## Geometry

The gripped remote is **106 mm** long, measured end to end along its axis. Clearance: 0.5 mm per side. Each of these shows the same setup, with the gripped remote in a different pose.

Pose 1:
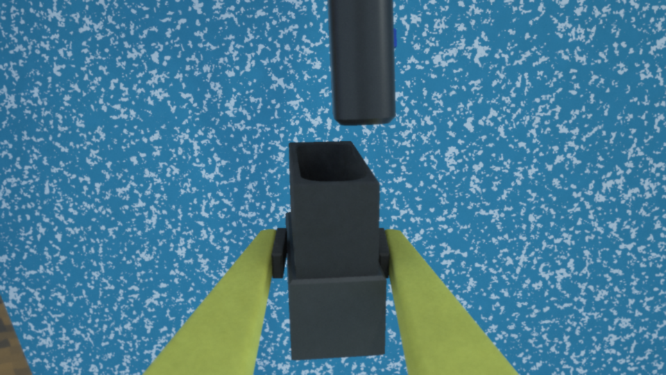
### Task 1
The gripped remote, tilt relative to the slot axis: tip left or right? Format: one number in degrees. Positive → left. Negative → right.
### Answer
-2
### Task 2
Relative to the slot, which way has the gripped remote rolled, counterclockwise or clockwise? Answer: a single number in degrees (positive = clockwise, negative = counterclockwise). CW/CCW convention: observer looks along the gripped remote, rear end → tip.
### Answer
5
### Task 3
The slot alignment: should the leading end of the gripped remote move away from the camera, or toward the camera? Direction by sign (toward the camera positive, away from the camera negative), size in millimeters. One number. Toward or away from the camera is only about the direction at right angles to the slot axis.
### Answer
1
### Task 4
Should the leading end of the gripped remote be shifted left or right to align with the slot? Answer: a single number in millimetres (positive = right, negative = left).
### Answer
-8
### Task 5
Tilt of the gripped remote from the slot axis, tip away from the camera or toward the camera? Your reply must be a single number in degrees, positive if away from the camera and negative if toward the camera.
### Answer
-6
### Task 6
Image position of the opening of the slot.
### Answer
(327, 159)
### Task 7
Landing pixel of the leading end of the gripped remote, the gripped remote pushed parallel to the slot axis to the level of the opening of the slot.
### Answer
(360, 158)

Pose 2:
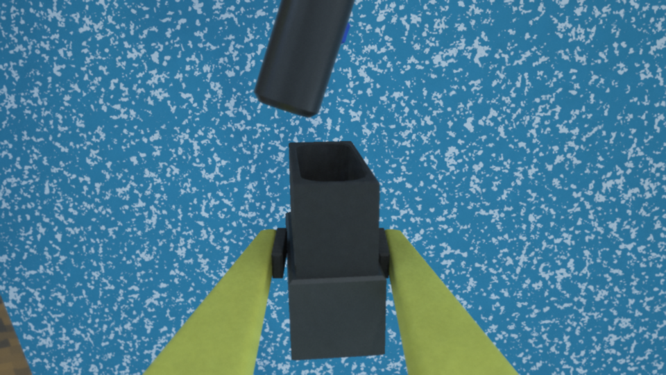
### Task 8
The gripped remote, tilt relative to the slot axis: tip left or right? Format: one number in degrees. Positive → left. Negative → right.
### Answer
19
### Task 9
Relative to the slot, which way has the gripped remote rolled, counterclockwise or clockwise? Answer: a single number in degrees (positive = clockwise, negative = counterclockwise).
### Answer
1
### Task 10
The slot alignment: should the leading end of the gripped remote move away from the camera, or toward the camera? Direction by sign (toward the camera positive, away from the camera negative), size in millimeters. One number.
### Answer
-8
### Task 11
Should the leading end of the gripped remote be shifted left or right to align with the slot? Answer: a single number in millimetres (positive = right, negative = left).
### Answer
9
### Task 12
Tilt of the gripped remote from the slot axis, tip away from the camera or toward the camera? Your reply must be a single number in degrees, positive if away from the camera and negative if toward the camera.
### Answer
-5
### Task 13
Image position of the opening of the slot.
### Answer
(327, 159)
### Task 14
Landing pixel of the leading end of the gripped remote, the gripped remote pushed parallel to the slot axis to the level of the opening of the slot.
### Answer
(286, 168)

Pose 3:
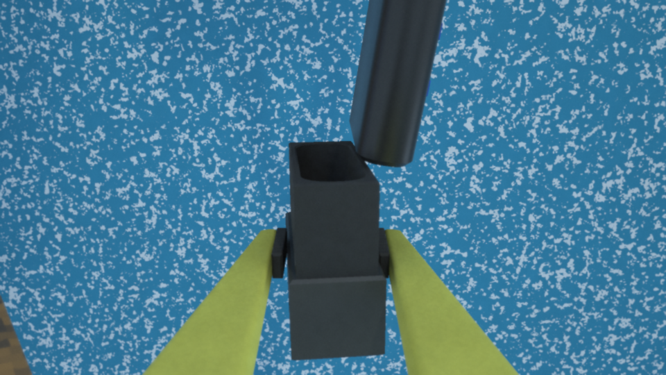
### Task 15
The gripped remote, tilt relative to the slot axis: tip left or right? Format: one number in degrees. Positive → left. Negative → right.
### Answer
9
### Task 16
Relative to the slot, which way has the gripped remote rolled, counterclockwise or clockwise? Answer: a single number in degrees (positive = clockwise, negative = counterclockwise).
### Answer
4
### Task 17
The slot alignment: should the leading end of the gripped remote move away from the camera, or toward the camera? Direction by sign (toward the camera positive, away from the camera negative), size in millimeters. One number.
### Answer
8
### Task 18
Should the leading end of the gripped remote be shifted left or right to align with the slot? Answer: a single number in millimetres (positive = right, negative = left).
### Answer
-12
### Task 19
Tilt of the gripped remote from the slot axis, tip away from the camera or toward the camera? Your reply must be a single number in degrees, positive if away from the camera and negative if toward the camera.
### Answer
4
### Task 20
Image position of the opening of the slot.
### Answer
(327, 159)
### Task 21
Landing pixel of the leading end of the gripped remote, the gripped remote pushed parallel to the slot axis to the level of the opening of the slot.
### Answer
(376, 151)

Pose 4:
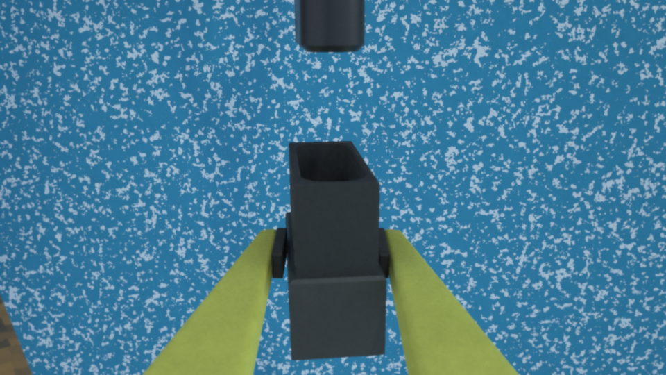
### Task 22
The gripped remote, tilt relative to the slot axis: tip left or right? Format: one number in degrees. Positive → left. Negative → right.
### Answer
0
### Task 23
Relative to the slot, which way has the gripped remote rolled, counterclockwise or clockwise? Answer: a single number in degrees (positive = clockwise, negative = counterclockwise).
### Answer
0
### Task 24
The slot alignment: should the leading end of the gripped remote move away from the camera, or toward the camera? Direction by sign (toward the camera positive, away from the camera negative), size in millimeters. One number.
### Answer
0
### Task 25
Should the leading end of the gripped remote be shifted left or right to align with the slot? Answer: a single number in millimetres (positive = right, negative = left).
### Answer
0
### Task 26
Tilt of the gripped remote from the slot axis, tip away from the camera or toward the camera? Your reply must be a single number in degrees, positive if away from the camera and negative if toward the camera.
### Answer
0
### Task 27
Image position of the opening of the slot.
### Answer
(327, 159)
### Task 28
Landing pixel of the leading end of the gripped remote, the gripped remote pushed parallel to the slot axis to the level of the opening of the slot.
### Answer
(327, 159)

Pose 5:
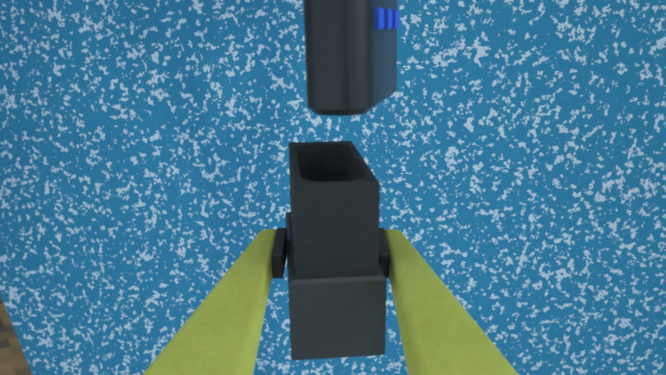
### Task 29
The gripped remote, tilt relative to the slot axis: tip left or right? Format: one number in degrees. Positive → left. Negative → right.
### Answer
-1
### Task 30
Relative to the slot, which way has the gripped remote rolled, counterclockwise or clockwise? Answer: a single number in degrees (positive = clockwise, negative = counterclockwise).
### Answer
21
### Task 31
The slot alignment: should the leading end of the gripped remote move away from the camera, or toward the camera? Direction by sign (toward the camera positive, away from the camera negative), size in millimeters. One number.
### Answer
-8
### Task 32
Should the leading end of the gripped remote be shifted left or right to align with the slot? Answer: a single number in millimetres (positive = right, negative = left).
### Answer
-7
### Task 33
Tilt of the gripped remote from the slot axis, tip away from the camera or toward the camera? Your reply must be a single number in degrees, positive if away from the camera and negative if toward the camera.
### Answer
0
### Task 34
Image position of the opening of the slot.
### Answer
(327, 159)
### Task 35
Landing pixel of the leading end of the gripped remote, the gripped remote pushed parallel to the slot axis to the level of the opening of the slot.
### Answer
(356, 166)

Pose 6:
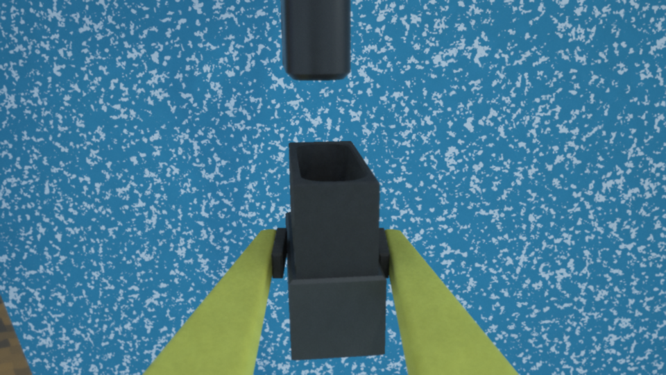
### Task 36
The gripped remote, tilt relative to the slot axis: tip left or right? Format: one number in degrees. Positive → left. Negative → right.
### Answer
0
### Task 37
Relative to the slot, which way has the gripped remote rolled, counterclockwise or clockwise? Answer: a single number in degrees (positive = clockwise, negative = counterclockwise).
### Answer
-1
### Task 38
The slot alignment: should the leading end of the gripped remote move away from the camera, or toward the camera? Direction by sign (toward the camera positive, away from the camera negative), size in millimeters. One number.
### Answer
-2
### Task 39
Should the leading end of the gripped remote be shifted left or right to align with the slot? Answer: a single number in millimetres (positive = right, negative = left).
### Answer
3
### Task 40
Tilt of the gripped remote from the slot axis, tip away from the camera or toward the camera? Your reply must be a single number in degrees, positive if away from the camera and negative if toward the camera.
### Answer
0
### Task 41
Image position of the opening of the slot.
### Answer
(327, 159)
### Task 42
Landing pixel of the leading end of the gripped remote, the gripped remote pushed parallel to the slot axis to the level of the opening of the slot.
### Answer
(314, 160)

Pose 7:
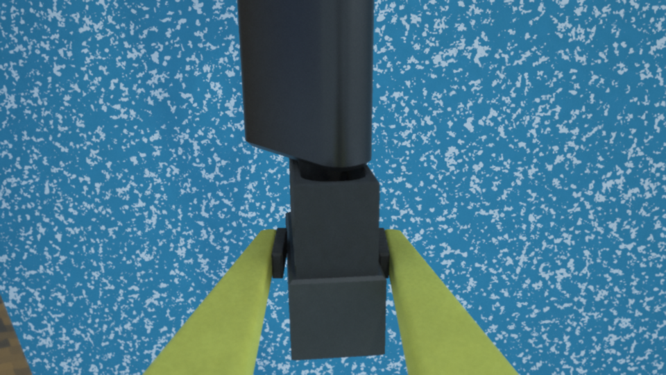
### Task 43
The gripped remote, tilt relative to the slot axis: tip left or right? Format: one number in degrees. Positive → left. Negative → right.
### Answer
0
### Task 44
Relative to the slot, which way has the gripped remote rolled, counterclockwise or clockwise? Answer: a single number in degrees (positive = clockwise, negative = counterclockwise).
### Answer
-36
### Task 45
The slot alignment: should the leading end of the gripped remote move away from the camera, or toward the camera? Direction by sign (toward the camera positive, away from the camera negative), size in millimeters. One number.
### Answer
1
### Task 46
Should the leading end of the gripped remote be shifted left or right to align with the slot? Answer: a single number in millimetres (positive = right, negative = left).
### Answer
5
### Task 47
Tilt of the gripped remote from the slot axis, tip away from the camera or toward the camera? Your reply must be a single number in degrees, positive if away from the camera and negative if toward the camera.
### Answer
2
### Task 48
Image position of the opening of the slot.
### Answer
(327, 159)
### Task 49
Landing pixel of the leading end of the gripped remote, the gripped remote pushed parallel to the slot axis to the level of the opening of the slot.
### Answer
(304, 158)

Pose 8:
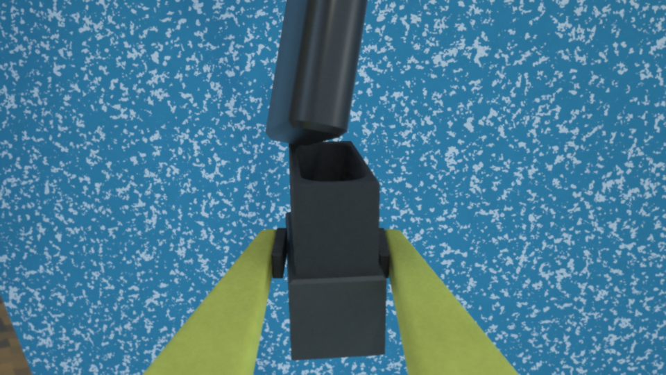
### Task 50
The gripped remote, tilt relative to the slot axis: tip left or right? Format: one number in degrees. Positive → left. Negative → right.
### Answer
10
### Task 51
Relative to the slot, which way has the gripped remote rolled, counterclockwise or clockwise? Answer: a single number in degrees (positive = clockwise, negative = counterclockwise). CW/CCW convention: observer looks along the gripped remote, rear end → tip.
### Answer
-9
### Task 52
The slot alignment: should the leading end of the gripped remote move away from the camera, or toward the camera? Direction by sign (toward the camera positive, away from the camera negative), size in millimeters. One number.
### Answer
-1
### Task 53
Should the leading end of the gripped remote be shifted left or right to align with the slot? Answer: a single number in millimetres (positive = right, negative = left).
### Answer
6
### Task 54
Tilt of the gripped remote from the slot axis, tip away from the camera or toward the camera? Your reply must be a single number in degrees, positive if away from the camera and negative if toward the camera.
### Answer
-18
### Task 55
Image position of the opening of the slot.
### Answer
(327, 159)
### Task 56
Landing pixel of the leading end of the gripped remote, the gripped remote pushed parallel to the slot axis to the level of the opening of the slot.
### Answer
(301, 159)
